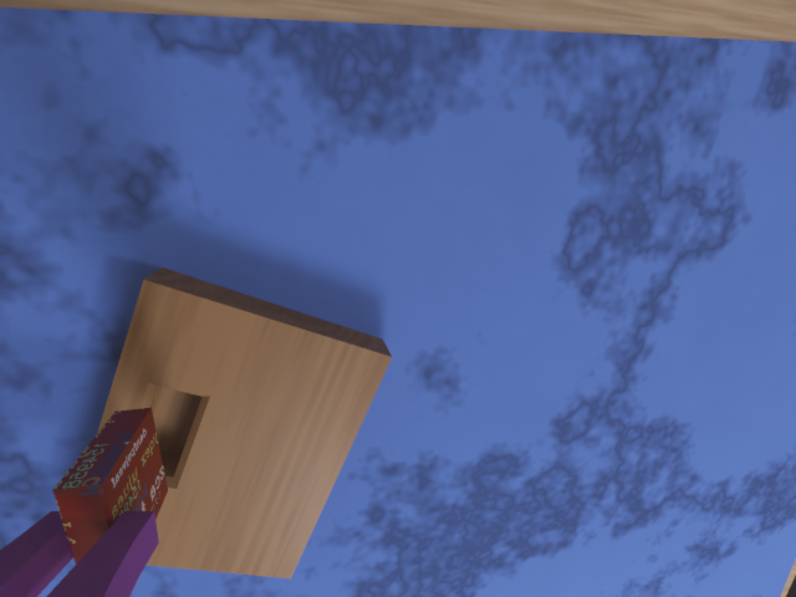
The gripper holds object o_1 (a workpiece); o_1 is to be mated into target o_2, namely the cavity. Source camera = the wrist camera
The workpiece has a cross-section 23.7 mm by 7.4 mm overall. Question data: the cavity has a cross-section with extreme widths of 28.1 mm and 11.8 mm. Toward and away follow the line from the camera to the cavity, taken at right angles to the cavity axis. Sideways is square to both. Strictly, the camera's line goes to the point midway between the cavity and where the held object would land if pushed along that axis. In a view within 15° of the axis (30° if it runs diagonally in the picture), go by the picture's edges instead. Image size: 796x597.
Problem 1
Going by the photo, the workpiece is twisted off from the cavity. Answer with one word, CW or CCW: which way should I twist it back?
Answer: CW

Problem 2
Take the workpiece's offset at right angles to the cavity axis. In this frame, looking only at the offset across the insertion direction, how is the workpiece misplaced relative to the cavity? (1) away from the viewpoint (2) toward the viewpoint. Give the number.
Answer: 2

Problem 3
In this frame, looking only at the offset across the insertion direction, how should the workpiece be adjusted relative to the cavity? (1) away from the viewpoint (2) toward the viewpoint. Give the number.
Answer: 1

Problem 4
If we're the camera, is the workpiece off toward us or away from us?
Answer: toward us
